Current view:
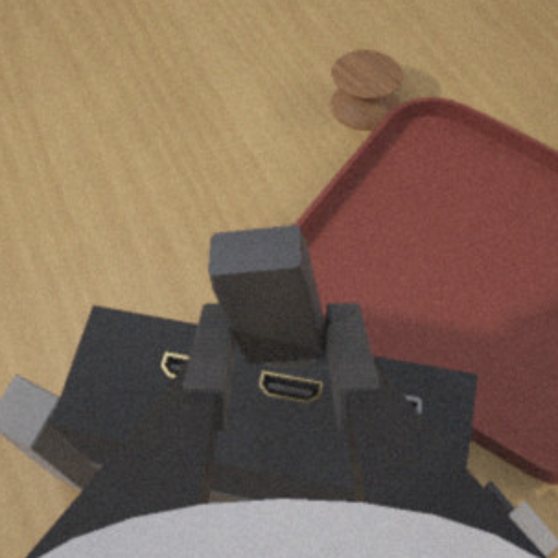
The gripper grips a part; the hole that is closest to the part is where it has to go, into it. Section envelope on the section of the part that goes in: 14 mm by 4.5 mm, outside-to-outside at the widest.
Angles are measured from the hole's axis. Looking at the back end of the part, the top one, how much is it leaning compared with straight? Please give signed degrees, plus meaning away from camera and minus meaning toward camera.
+2°
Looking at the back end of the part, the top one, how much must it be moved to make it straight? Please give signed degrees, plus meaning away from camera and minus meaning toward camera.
-2°
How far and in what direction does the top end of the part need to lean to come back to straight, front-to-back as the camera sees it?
2° toward the camera
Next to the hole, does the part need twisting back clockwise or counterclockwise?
clockwise
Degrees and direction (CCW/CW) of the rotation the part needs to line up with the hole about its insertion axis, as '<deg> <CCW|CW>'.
13 CW
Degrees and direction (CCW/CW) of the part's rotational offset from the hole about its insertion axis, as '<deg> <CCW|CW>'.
13 CCW
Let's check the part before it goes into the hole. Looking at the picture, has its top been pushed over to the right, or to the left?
Left
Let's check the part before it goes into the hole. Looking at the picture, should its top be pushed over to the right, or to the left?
Right
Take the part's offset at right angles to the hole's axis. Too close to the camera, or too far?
Too far.
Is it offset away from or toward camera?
Away
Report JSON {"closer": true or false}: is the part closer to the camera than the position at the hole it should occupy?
{"closer": false}
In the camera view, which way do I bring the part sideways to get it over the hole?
To the left
